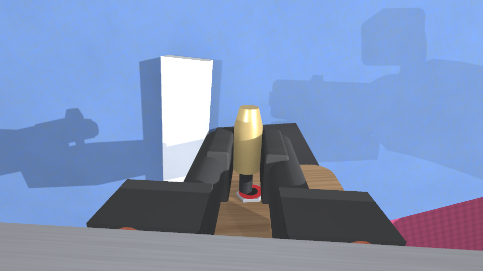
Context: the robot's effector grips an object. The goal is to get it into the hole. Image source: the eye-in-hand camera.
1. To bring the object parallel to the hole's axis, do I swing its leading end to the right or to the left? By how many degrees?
6 degrees right

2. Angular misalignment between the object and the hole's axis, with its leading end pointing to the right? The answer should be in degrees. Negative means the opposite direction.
-6
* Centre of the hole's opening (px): (251, 191)
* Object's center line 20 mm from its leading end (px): (247, 147)
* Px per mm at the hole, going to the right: 2.4

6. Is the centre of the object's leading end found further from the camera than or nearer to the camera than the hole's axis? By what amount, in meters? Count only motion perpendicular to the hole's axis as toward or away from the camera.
0.000 m
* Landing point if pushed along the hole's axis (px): (245, 192)

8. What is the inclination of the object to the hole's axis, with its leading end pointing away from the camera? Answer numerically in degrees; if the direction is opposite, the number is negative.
0
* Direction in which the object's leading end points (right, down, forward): [-0.03, 0.93, 0.36]
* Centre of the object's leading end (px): (245, 191)
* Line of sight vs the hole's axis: 55 degrees
